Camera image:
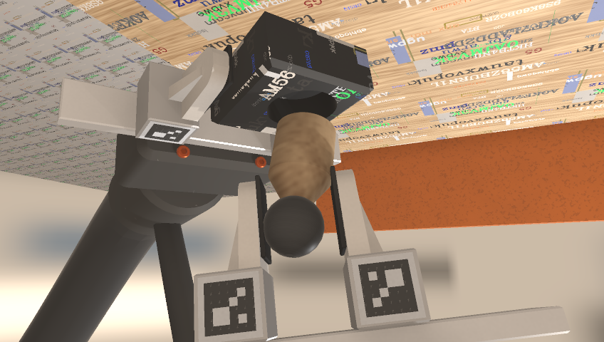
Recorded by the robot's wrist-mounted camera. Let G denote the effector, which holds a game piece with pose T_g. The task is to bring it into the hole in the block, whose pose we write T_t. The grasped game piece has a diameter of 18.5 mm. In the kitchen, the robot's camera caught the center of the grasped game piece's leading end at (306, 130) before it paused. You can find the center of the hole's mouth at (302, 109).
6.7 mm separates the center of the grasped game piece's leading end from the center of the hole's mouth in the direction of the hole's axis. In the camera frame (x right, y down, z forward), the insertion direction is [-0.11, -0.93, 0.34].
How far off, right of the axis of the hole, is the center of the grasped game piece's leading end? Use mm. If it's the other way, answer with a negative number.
0.5
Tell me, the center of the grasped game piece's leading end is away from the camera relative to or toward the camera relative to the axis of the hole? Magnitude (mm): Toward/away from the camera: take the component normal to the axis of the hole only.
1.3 mm away
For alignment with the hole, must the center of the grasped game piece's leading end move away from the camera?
no
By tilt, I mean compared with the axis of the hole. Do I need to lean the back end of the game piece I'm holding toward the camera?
No.
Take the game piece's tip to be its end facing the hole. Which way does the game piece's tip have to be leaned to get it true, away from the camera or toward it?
Toward
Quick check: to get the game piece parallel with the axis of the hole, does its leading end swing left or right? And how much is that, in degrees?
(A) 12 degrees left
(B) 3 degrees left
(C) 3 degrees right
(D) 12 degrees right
A
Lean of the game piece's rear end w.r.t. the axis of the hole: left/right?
left
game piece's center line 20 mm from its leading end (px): (299, 186)
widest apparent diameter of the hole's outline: 71 px
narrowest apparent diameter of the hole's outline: 34 px
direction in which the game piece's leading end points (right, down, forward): [0.11, -0.85, 0.52]
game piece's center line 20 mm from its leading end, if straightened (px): (314, 191)
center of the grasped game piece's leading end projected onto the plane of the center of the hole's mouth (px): (303, 111)
